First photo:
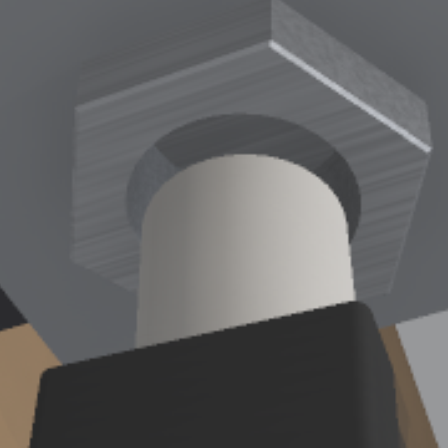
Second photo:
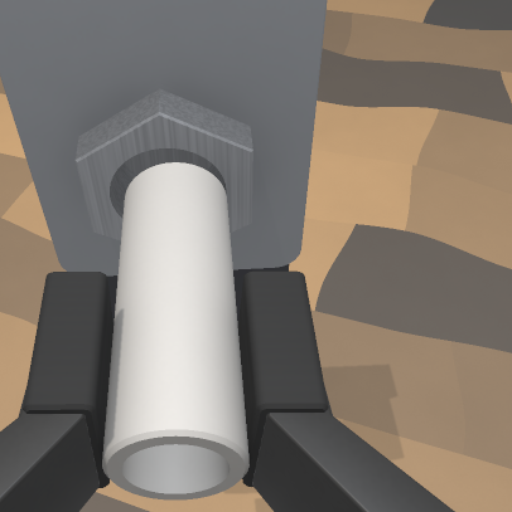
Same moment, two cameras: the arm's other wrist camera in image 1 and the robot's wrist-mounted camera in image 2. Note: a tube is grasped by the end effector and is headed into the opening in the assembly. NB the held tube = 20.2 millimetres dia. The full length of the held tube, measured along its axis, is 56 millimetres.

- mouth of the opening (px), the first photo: (243, 209)
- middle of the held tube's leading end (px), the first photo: (244, 236)
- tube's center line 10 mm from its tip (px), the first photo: (246, 307)
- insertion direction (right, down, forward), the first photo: [-0.01, -0.74, 0.67]
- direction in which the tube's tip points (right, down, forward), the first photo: [-0.04, -0.73, 0.68]
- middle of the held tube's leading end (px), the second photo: (175, 203)
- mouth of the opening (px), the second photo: (168, 194)
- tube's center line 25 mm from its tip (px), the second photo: (175, 299)
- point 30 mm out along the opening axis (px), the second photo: (166, 314)
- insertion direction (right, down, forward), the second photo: [-0.01, -0.74, 0.67]
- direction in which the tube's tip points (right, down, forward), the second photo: [-0.01, -0.72, 0.70]
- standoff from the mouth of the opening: 2 mm
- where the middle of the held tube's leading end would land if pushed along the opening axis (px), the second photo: (175, 196)
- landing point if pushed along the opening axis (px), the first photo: (245, 221)
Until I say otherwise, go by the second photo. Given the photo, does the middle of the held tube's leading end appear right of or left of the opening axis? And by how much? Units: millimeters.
2 mm right
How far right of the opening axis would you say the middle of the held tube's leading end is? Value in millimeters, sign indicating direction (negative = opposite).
2
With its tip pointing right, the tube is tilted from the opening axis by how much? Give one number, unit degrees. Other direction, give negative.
0
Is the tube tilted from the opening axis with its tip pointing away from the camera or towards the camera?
away
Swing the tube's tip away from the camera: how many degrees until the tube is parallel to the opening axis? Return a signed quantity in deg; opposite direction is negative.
-2
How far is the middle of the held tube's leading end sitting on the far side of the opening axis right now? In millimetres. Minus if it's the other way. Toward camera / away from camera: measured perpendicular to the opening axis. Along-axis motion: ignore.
0
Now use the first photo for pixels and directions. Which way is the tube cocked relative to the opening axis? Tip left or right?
left
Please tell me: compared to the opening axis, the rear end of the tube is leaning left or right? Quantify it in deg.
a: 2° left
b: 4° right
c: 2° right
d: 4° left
c
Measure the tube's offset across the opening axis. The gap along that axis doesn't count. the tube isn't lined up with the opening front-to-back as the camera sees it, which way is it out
back, away from the camera
